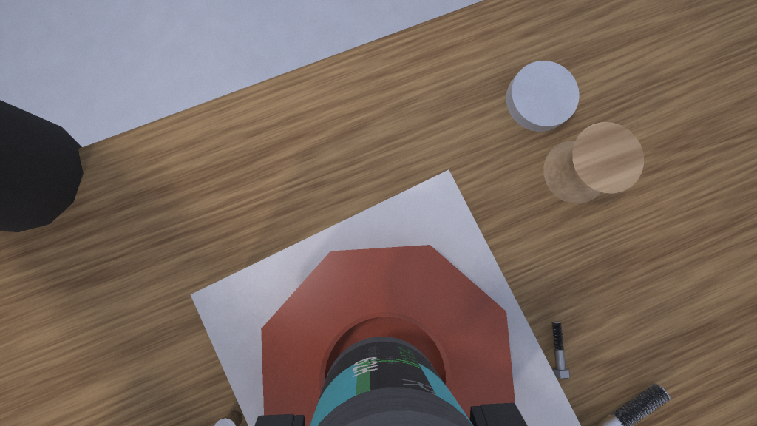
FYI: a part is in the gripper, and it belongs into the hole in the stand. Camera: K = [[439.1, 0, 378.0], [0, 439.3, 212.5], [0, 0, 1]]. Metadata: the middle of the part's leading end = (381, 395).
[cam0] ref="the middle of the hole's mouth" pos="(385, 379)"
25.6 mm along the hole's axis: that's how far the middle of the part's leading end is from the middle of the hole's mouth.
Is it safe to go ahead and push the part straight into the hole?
Yes. It's lined up and straight, so guide it straight in.
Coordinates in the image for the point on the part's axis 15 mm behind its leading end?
(383, 408)
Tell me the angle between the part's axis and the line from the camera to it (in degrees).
16
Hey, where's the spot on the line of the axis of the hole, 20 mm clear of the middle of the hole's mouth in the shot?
(388, 393)
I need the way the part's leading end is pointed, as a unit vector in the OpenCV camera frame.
[-0.03, 0.12, 0.99]
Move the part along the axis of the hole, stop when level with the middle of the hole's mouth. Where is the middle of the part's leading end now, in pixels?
(379, 377)
